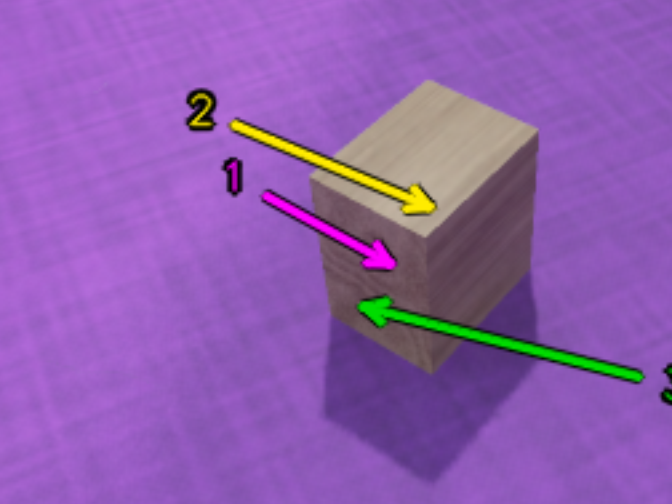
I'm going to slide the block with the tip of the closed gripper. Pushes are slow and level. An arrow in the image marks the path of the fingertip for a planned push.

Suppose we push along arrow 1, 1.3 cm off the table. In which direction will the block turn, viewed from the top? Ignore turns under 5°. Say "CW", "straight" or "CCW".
CCW
